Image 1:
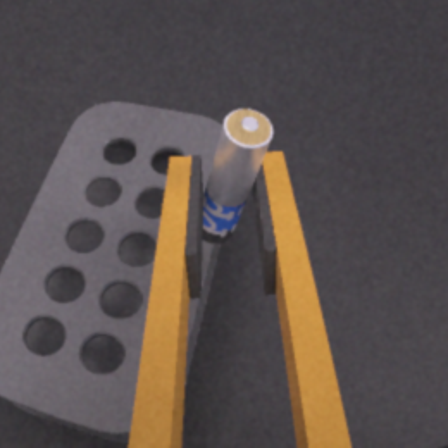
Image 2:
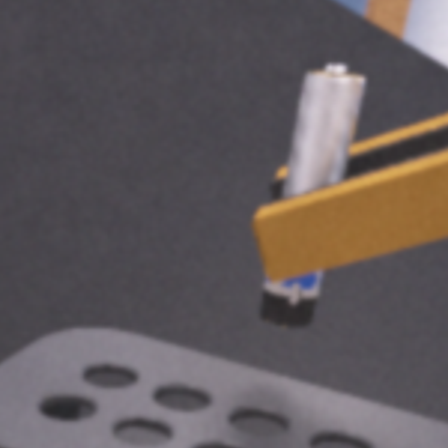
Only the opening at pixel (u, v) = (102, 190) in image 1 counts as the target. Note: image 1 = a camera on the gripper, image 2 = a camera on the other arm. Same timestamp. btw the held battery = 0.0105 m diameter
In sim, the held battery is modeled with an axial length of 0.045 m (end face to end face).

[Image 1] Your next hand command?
Tilt the held battery's rear end 9° left, pivoting on its tip. Shift the held battery 30.3 mm left and 25.1 mm away from the camera. Then guide it straight in.
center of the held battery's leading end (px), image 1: (214, 227)
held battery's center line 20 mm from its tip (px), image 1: (227, 188)
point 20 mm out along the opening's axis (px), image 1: (92, 152)
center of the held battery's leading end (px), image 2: (284, 320)
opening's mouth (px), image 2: (142, 430)
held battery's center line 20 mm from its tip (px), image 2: (306, 216)
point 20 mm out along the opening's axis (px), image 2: (152, 329)
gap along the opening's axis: 11.3 mm
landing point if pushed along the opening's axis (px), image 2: (275, 372)
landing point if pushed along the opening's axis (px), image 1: (213, 246)
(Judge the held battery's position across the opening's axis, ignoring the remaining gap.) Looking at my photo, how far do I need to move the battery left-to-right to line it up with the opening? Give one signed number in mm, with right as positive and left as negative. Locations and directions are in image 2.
-24.1 mm
